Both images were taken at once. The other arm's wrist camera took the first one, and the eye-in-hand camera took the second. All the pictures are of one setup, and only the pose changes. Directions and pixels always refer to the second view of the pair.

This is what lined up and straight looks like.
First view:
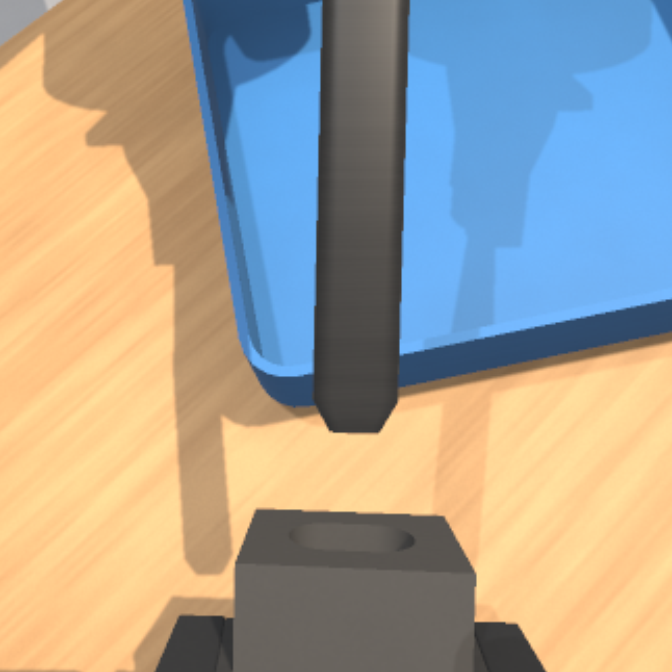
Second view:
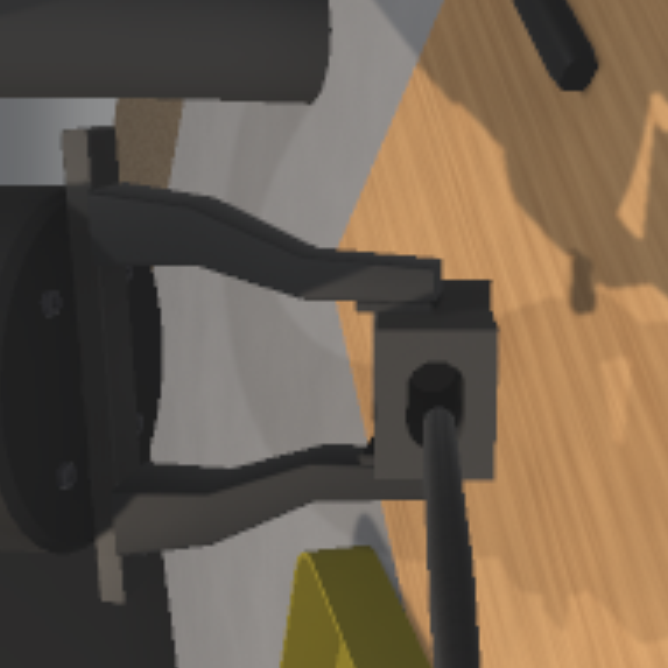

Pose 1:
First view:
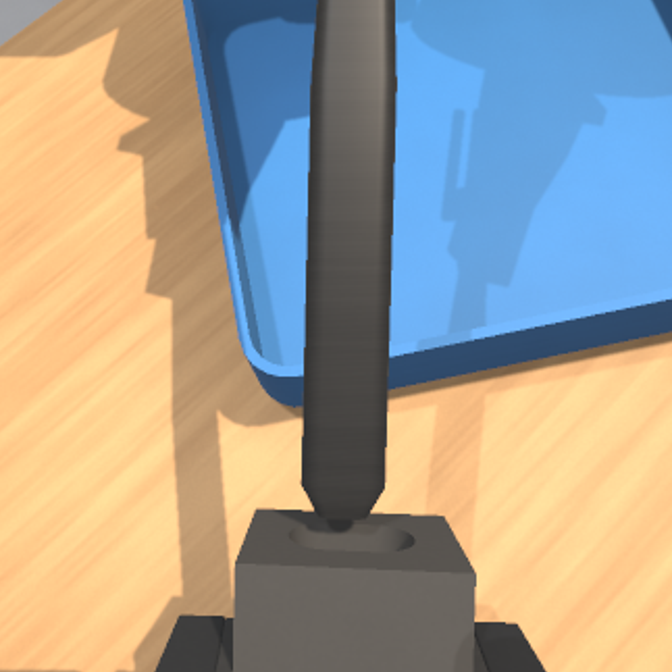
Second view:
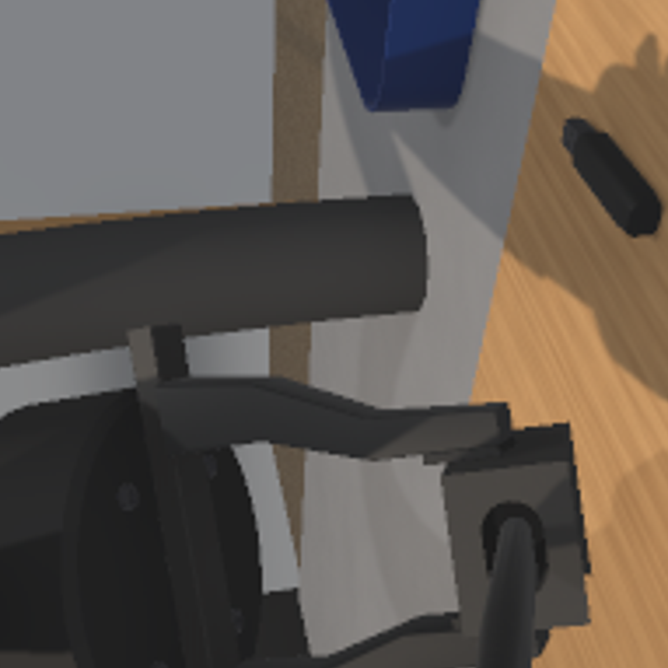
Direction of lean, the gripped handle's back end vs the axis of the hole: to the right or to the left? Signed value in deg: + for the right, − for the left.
0
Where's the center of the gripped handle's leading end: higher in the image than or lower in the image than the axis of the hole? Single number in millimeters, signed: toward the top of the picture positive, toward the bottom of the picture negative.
1.4
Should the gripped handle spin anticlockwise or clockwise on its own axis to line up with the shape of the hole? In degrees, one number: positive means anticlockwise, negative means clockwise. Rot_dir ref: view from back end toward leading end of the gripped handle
0
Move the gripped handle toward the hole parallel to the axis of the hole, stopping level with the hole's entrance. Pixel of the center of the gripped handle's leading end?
(519, 541)

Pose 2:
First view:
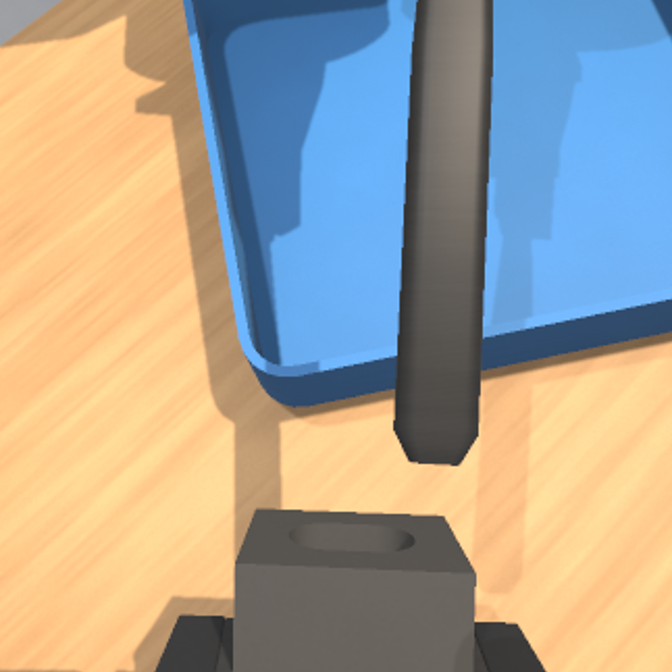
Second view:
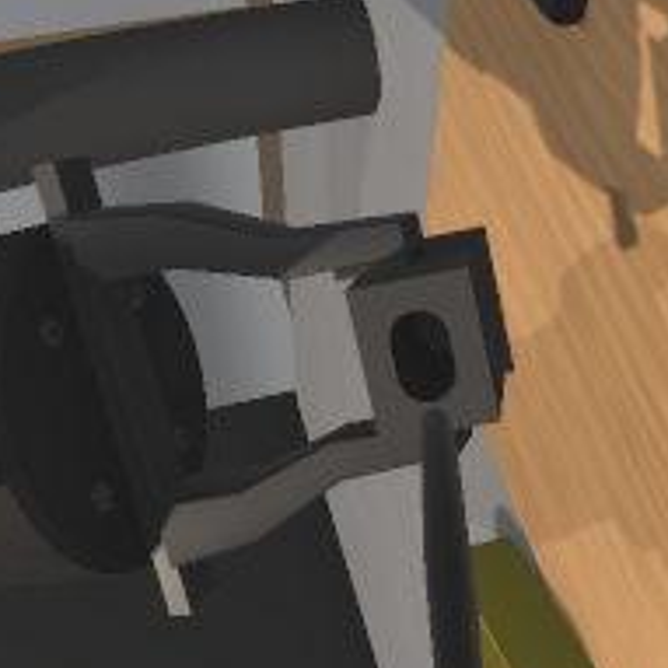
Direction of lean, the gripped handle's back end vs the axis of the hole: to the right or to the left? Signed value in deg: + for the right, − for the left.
6
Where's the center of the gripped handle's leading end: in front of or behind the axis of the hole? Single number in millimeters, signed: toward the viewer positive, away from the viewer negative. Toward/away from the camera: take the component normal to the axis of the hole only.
-8.6
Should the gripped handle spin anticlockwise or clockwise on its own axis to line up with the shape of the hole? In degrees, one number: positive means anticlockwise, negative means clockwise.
0
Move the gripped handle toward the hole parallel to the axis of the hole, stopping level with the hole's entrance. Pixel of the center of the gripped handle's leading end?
(443, 413)

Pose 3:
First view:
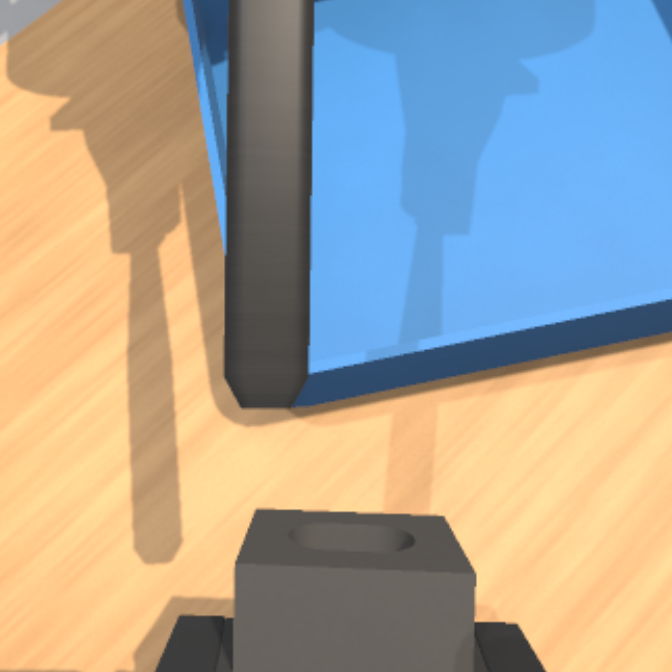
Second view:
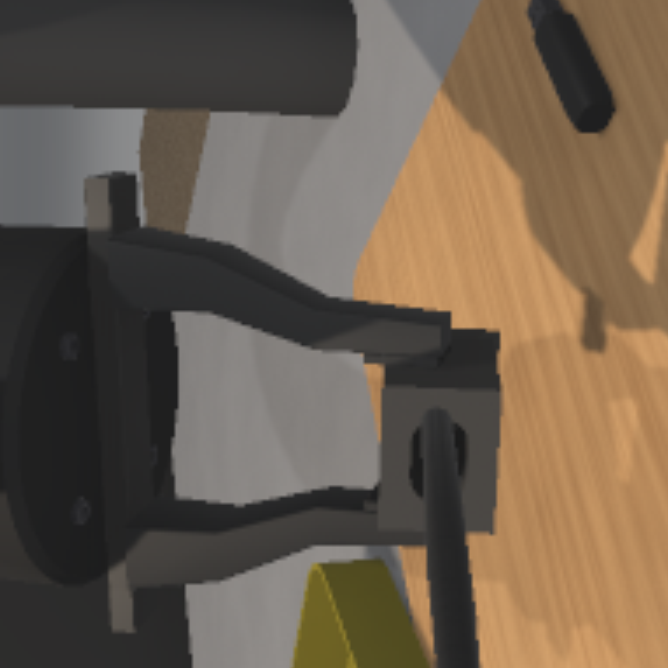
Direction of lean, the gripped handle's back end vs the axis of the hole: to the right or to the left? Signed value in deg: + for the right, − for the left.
2
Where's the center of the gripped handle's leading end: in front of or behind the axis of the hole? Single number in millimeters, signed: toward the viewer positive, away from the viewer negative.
11.5
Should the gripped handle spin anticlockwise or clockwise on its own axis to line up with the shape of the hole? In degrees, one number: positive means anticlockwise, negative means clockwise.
-10
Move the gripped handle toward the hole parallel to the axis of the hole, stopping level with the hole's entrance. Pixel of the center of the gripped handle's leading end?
(438, 400)

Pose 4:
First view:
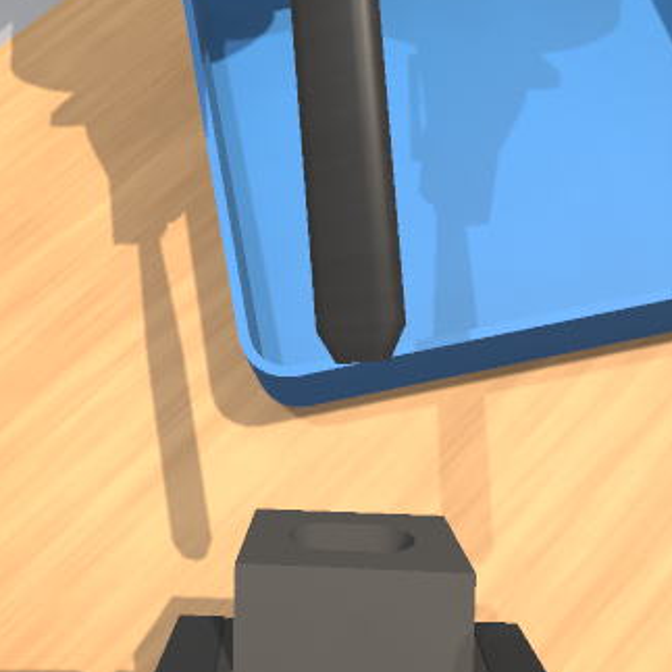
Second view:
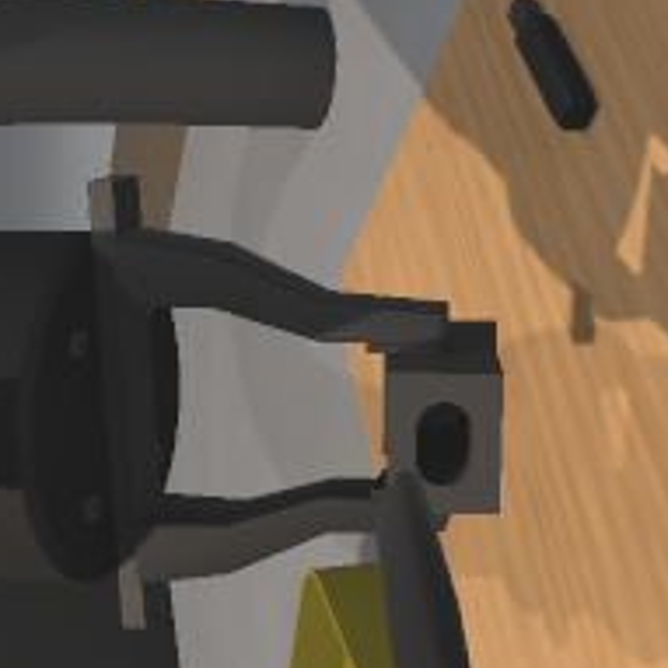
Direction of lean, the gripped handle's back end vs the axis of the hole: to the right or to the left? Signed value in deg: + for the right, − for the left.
4
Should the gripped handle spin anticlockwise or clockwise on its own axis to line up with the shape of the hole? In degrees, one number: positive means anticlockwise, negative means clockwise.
28
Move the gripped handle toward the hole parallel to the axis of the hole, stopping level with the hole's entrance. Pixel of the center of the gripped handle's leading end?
(397, 446)

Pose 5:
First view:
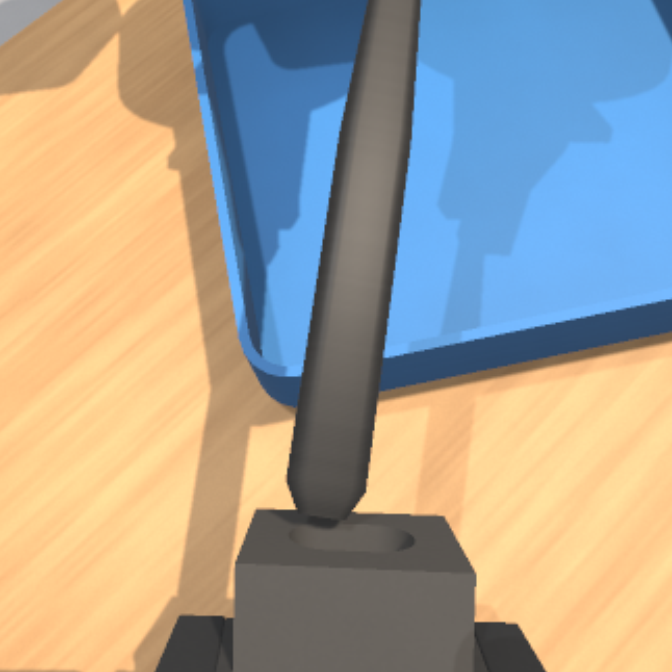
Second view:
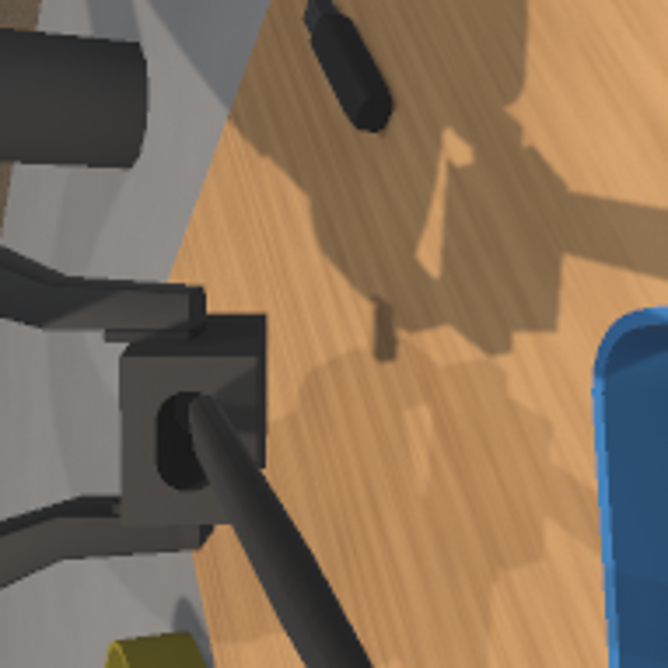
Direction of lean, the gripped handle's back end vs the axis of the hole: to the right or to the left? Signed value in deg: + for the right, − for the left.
14
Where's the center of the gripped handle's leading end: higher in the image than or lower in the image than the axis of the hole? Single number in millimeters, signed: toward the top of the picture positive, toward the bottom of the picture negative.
3.9
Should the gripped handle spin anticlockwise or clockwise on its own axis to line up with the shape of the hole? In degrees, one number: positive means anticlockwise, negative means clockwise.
-9
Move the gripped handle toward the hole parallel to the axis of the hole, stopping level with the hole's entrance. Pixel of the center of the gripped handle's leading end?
(203, 417)
